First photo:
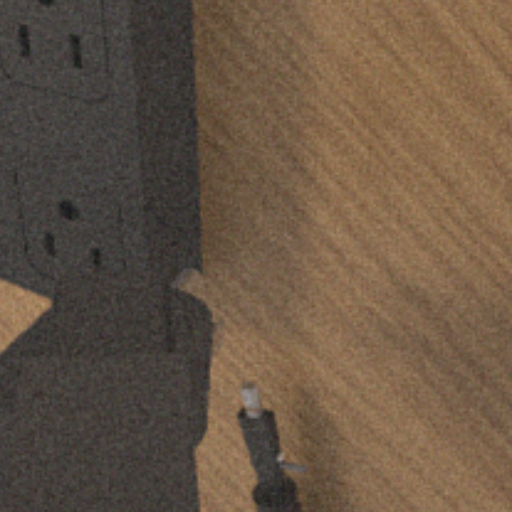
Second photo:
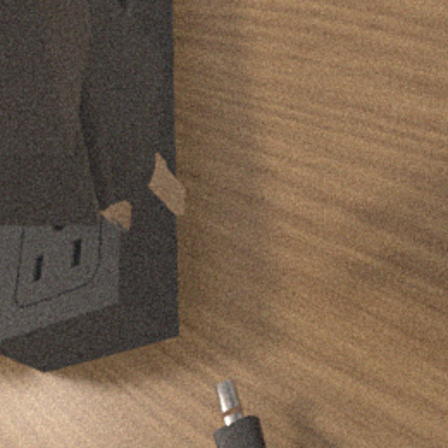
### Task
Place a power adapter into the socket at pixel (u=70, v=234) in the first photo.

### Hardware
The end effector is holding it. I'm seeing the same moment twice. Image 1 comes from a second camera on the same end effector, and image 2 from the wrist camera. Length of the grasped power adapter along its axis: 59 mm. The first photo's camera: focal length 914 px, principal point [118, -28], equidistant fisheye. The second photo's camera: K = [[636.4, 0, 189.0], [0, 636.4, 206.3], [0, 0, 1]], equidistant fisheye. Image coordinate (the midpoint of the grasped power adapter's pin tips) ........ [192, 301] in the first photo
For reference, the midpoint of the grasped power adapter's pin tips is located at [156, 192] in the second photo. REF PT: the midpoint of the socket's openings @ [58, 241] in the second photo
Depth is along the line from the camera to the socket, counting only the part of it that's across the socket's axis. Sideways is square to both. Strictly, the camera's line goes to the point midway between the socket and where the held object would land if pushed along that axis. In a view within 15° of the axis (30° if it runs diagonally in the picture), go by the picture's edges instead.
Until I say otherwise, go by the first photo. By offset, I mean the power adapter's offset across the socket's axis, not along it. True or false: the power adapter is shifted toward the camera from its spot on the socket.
True

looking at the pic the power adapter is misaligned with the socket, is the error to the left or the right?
to the right

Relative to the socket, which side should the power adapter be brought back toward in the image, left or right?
Left

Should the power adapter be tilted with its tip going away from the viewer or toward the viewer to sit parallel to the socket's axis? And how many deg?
toward, 6°

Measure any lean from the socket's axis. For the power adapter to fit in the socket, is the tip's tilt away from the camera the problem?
Yes

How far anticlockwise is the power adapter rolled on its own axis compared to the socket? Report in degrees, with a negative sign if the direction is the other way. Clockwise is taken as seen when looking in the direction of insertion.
-2

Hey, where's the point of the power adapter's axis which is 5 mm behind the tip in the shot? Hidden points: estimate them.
[181, 315]

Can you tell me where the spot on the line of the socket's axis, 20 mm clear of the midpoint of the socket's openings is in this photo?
[10, 283]

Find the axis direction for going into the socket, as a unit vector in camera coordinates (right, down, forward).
[0.56, -0.30, 0.77]

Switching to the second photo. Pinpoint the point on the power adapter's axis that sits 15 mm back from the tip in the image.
[115, 148]

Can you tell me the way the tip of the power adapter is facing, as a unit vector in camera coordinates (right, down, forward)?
[0.49, 0.54, 0.69]

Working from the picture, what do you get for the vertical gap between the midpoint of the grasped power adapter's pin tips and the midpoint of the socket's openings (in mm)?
5 mm

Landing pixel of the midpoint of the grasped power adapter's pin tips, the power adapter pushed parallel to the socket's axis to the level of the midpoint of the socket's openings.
[169, 203]

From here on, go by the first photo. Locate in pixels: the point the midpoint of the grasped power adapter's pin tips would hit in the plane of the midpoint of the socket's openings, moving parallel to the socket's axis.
[204, 288]
